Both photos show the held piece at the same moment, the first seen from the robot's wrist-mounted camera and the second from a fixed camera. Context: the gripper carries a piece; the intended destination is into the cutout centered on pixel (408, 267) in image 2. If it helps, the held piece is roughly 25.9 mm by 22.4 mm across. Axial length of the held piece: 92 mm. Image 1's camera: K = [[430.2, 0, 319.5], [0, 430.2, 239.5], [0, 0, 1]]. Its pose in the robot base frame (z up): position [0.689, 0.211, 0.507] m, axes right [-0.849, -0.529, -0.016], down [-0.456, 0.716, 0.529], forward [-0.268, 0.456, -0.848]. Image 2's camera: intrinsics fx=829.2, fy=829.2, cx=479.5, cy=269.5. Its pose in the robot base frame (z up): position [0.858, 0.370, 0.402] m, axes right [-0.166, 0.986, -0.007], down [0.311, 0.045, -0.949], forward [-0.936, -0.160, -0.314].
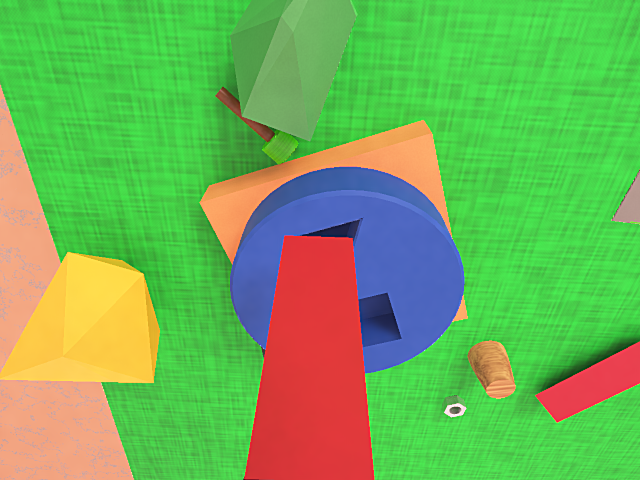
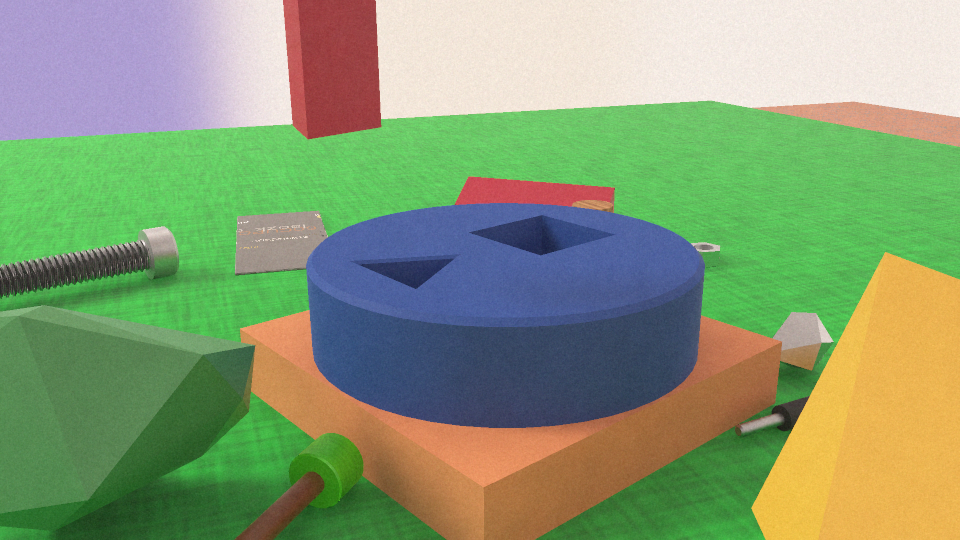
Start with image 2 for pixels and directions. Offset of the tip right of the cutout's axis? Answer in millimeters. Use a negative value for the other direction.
-21.2

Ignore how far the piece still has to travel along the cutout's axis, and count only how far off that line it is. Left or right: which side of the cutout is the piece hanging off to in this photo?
left

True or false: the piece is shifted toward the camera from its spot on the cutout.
True

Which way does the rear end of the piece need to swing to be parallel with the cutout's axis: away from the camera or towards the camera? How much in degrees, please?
0°

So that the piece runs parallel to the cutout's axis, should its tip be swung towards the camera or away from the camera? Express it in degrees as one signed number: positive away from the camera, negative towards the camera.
0

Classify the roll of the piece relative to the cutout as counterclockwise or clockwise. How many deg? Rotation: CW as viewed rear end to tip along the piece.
20° clockwise
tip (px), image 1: [317, 253]
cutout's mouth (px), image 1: [334, 243]
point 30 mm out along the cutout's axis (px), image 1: [335, 279]
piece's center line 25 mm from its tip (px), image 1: [316, 293]
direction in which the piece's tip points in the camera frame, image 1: [0.02, -0.53, 0.85]
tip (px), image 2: [327, 130]
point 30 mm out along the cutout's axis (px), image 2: [405, 170]
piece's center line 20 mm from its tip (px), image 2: [322, 54]
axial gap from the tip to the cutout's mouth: 44.4 mm
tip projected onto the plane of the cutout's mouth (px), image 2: [337, 285]
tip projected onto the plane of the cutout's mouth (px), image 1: [319, 201]

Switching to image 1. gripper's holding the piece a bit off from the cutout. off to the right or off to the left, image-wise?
to the left

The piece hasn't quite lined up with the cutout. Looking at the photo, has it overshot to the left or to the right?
It has overshot to the left.
